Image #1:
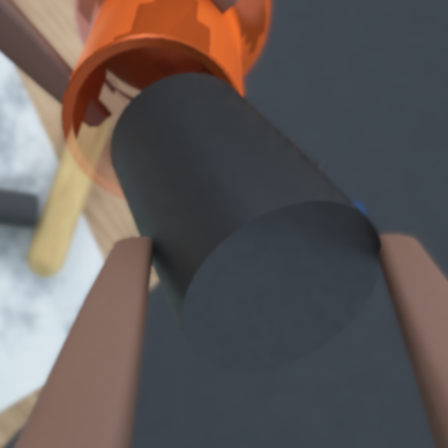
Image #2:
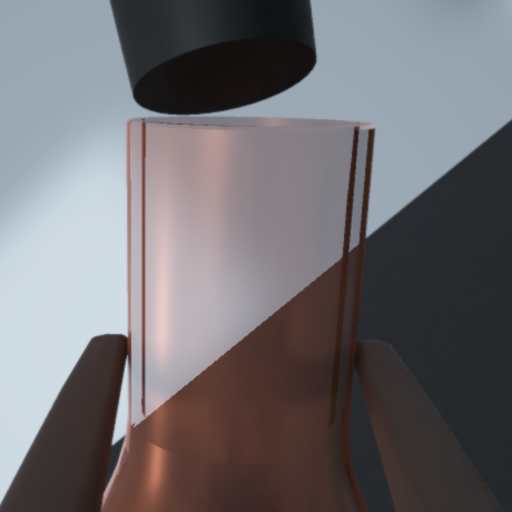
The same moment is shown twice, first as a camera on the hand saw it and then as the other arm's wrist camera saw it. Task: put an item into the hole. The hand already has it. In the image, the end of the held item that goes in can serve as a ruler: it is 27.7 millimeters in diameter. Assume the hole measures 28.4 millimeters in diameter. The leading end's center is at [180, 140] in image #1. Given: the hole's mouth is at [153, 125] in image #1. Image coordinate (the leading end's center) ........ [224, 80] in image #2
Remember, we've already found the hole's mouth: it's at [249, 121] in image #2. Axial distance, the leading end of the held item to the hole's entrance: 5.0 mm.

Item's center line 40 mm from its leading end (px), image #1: [282, 289]
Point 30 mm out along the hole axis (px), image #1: [138, 210]
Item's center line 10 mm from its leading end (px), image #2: [211, 8]
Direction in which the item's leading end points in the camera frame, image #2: [0.17, 0.98, -0.05]
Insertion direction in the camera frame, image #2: [-0.01, 0.95, 0.30]
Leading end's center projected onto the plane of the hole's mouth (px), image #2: [223, 119]
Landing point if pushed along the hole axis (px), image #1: [181, 127]

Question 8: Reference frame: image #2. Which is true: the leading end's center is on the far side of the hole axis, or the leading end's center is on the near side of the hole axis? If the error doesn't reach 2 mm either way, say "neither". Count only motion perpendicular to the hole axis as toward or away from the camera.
Far side

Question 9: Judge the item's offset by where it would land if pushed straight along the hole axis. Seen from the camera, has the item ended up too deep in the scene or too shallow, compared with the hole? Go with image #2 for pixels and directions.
Too deep

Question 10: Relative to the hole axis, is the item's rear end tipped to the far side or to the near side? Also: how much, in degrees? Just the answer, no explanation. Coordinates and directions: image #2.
Far side, 20°

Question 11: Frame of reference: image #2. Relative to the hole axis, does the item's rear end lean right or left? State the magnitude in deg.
Left, 12°

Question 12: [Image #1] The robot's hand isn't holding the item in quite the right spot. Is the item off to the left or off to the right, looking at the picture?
It's off to the right.

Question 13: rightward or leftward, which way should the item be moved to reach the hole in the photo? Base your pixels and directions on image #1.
leftward

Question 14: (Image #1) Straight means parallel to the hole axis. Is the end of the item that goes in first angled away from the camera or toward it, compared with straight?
toward

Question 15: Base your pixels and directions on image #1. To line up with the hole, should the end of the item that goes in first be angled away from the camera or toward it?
away
